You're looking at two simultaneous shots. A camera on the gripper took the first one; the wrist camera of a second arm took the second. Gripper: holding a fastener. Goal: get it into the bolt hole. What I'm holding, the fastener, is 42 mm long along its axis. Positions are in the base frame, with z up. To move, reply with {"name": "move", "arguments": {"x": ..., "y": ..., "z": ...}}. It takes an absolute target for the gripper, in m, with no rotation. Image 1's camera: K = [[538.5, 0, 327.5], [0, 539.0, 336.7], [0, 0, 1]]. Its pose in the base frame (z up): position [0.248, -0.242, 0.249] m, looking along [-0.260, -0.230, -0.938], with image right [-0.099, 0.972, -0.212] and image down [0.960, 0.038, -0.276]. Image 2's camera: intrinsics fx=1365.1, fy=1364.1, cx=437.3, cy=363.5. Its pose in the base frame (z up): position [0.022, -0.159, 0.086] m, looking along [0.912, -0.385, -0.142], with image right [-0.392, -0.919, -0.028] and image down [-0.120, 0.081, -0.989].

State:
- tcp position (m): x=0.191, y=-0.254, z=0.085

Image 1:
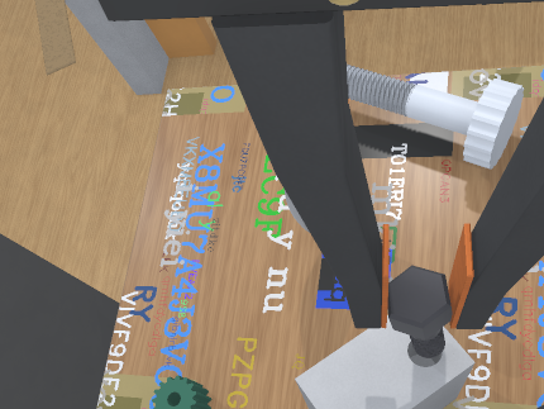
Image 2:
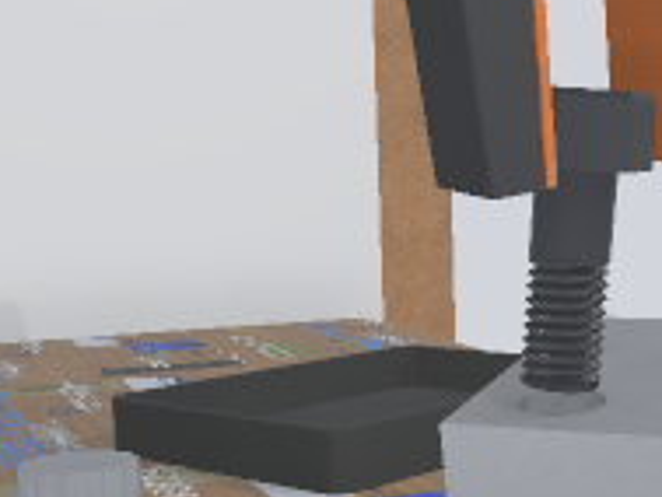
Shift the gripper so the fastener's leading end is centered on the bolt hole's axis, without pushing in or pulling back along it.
{"name": "move", "arguments": {"x": 0.193, "y": -0.255, "z": 0.085}}
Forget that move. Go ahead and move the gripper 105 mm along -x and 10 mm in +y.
{"name": "move", "arguments": {"x": 0.086, "y": -0.244, "z": 0.085}}
